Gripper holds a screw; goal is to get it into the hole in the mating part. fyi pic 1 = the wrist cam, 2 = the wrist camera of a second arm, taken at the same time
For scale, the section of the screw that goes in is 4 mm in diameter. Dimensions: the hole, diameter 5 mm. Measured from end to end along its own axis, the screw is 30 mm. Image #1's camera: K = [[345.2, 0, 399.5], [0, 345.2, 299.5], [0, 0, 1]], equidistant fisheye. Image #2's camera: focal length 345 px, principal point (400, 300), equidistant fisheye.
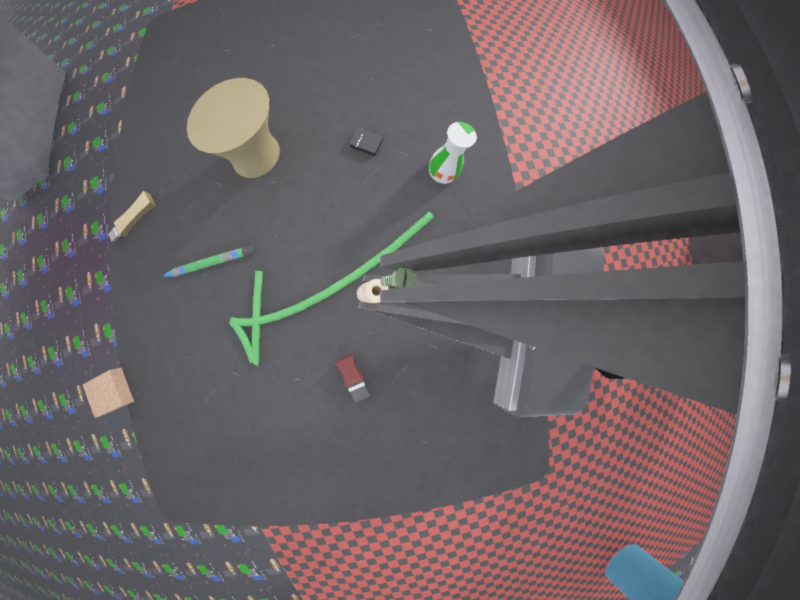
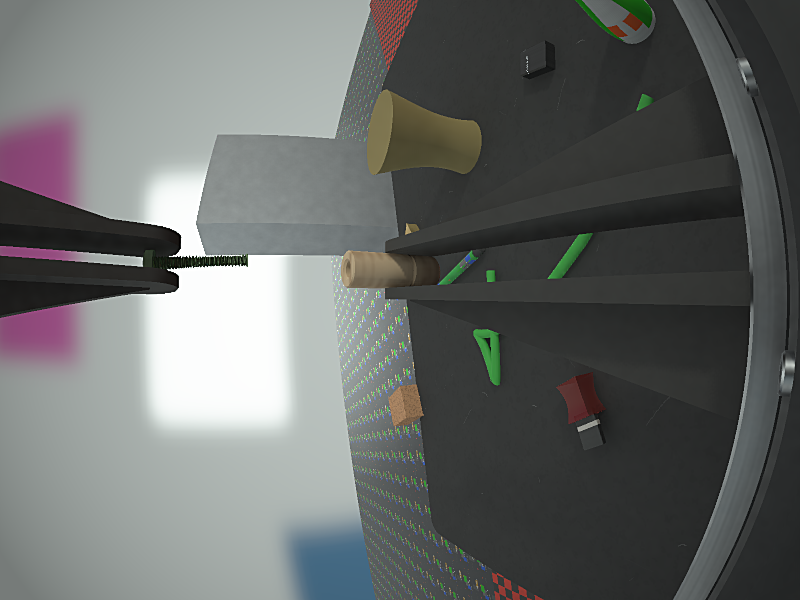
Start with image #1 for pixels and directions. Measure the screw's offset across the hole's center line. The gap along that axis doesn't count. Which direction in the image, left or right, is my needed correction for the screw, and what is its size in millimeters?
Right, 2 mm

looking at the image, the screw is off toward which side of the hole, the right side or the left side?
the left side

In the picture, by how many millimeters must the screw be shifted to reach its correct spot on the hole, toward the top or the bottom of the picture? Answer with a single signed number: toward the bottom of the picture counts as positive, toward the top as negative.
+2 mm

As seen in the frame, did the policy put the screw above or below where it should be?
Above

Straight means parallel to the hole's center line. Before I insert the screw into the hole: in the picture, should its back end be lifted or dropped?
Lifted

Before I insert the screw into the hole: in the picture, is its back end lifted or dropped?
Dropped

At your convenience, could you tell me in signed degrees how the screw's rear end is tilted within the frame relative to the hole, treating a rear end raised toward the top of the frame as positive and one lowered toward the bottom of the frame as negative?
-2.8°
